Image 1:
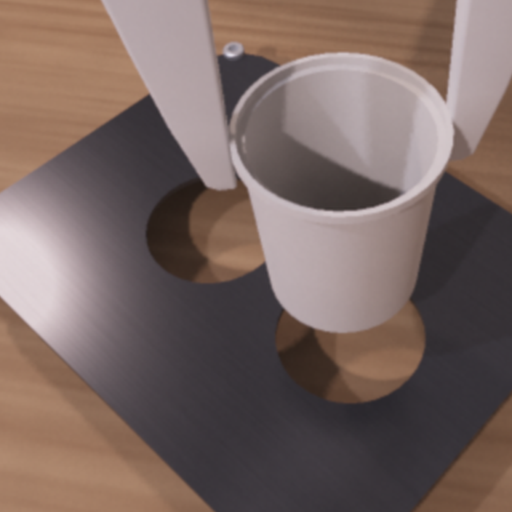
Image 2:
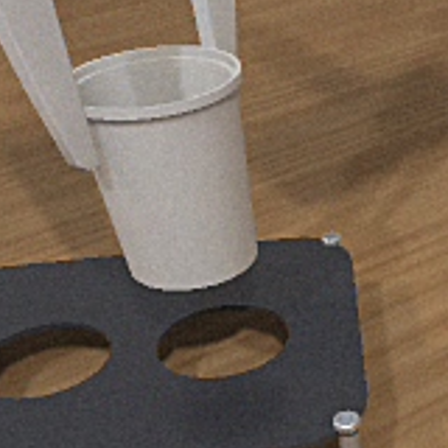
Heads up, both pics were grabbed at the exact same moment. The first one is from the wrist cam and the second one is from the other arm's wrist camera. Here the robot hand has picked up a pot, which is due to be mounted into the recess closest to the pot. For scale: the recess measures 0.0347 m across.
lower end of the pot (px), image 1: (343, 268)
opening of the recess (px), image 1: (350, 333)
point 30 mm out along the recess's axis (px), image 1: (349, 258)
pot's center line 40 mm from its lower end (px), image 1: (341, 140)
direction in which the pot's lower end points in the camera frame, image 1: [0.00, 0.66, 0.75]
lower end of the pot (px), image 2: (194, 257)
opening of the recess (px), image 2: (222, 339)
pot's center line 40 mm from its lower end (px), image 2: (153, 91)
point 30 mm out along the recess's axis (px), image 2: (197, 233)
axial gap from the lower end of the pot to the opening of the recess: 23.6 mm
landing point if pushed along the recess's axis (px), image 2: (214, 339)
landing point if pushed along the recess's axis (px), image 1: (344, 326)
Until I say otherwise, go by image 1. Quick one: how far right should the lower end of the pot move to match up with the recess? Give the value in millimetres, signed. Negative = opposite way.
1.3
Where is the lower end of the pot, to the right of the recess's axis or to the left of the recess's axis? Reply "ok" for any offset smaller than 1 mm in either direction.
left
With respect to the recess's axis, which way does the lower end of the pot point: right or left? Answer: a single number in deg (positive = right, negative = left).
0
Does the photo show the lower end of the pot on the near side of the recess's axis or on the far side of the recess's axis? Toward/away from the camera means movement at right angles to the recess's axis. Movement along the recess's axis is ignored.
far side
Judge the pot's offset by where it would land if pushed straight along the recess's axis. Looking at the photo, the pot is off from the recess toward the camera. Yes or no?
No
